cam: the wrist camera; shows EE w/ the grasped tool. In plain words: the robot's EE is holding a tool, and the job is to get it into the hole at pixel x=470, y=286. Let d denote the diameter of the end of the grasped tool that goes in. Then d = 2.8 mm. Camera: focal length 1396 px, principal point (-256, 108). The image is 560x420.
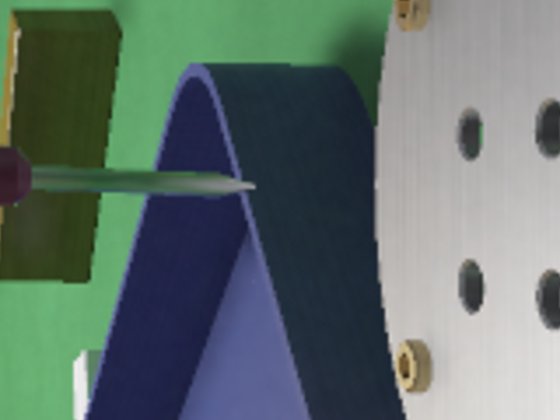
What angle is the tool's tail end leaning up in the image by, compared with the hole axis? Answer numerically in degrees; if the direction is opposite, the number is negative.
2

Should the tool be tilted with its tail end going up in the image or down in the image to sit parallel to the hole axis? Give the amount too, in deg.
Down, 2°

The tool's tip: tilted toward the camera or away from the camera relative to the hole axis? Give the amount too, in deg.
Toward, 2°

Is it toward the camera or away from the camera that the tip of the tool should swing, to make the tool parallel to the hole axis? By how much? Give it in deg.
Away, 2°

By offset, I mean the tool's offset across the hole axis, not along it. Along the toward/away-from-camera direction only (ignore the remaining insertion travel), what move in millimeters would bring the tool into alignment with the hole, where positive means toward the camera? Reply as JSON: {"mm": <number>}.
{"mm": -3.2}

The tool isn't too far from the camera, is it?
No, it isn't.
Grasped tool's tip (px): (255, 187)
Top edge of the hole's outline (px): (470, 262)
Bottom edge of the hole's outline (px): (471, 311)
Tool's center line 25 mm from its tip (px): (35, 177)
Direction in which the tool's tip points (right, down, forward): [1.00, 0.04, -0.09]
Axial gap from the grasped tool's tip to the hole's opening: 25.6 mm
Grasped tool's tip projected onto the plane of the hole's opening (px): (482, 191)
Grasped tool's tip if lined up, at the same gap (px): (247, 281)
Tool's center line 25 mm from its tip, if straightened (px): (36, 182)
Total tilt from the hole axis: 3°
